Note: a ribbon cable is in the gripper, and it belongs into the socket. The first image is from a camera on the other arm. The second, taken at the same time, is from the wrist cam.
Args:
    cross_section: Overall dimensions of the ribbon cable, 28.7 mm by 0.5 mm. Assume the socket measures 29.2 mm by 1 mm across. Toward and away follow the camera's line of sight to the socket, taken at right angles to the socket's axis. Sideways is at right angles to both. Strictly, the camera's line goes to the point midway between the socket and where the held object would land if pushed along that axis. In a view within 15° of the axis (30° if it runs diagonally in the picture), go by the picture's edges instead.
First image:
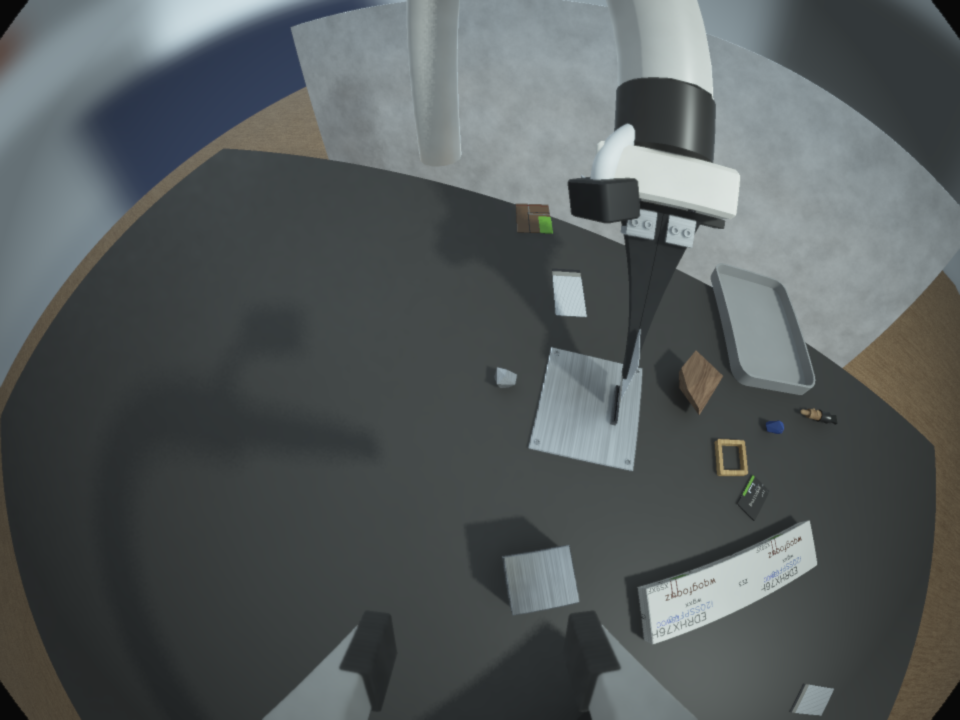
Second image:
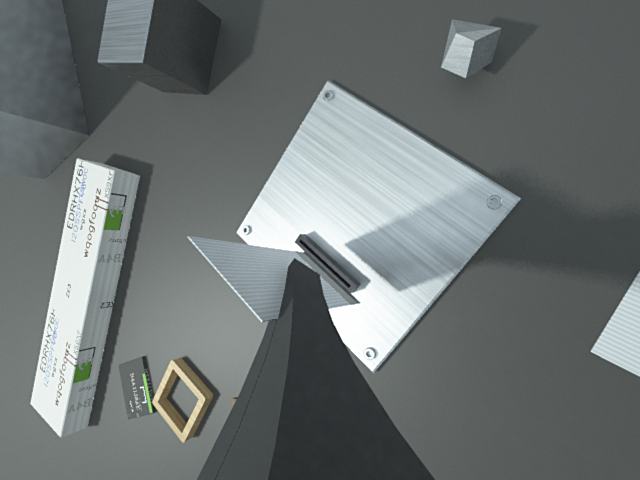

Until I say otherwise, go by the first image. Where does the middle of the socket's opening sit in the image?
[617, 403]
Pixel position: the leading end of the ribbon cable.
[619, 389]
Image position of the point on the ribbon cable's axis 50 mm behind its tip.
[635, 354]
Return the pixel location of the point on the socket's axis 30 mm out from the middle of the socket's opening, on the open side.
[629, 386]
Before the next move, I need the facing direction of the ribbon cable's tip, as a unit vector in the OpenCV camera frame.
[0.11, 0.52, 0.84]
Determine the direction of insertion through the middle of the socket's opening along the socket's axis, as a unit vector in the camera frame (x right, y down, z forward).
[0.03, 0.51, 0.86]
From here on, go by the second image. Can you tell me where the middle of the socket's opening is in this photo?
[323, 262]
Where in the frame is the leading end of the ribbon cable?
[332, 277]
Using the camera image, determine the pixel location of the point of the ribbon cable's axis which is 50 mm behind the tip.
[249, 276]
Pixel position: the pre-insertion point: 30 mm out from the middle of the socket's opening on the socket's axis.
[279, 264]
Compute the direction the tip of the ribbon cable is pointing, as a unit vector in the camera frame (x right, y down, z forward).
[0.43, 0.10, 0.90]
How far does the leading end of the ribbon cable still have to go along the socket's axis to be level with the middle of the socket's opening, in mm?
7 mm
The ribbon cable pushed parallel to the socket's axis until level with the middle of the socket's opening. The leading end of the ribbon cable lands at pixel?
[340, 275]
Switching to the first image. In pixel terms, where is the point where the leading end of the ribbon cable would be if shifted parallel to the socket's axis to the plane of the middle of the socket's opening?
[617, 393]
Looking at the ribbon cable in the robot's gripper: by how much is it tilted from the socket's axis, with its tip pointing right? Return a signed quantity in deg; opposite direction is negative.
+4
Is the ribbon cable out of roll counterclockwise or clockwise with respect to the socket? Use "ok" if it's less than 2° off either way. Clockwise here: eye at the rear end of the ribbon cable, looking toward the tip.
ok
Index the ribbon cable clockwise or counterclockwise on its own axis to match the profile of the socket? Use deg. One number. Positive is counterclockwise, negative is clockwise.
0
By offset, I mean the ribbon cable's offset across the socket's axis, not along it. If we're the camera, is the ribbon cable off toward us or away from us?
away from us
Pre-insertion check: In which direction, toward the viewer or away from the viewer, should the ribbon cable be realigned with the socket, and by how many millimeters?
Toward the viewer, 8 mm
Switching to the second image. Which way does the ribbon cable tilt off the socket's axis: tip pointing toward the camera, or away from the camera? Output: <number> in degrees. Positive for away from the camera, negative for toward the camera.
+3
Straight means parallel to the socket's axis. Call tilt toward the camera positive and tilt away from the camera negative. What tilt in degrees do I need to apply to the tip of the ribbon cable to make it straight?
+3°
